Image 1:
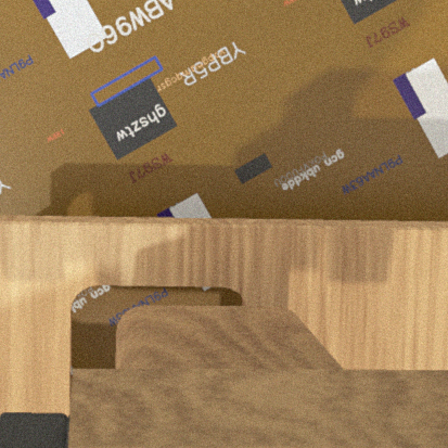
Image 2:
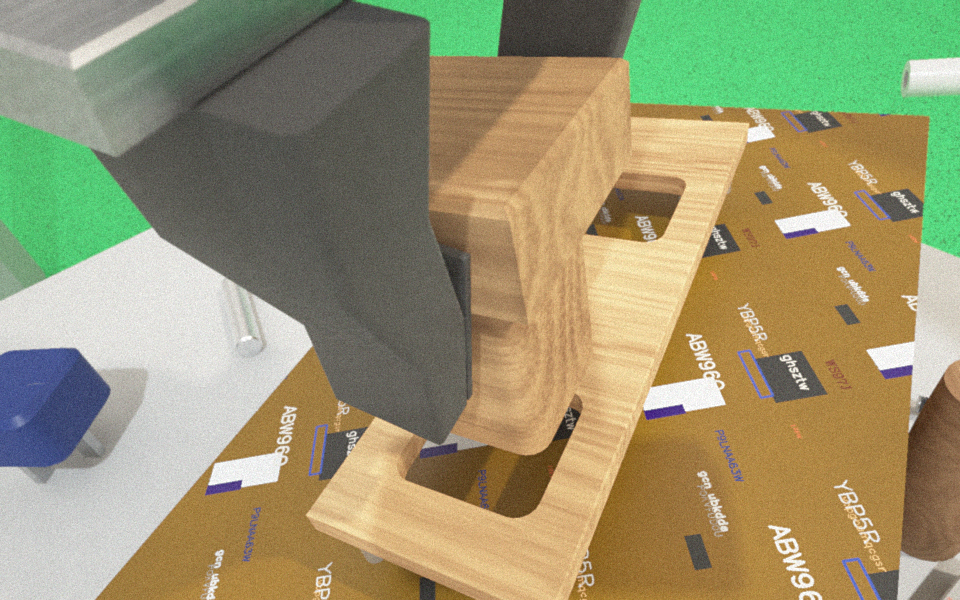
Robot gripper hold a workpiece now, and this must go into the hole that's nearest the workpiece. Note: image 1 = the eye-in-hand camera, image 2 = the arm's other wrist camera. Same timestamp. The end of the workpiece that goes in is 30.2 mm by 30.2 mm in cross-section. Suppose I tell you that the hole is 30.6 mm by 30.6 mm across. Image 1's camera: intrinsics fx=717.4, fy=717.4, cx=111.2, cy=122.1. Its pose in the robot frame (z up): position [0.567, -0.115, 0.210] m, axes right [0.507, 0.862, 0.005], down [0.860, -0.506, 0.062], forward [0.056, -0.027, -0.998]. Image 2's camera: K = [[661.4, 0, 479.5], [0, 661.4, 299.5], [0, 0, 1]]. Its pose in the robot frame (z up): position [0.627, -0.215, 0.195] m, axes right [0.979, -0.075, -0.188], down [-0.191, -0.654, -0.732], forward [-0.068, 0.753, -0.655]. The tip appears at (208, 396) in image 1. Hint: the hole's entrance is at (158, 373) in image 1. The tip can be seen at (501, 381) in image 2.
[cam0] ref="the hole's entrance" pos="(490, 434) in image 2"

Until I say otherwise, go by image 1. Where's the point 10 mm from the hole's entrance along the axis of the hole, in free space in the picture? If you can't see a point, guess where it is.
(162, 399)
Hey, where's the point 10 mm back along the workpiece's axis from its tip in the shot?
(219, 426)
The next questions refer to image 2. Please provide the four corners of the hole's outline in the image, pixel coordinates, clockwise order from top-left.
(460, 362), (589, 395), (529, 525), (387, 473)
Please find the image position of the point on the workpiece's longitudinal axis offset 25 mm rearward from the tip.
(479, 285)
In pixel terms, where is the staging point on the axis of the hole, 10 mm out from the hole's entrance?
(481, 402)
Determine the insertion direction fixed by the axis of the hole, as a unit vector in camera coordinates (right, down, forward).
[0.19, 0.73, 0.65]
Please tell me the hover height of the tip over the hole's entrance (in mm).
7.9
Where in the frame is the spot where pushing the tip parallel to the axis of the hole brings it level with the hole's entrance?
(508, 406)
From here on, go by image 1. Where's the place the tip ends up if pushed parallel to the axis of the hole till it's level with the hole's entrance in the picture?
(201, 376)
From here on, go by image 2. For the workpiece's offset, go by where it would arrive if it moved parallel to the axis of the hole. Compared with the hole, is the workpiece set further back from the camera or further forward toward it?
Further back
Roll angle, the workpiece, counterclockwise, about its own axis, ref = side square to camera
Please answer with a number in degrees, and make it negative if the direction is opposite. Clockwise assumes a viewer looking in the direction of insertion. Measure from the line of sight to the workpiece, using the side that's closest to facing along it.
-36
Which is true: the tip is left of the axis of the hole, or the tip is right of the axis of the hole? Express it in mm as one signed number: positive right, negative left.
5.0
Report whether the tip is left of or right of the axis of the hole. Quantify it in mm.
5.0 mm right
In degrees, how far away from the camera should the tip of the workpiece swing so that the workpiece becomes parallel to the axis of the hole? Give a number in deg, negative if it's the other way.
1
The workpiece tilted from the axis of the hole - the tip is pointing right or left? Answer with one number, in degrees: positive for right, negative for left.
-1
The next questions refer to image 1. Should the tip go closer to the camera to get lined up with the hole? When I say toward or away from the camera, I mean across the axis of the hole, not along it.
Yes
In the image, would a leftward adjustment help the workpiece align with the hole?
Yes
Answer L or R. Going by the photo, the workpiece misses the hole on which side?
R
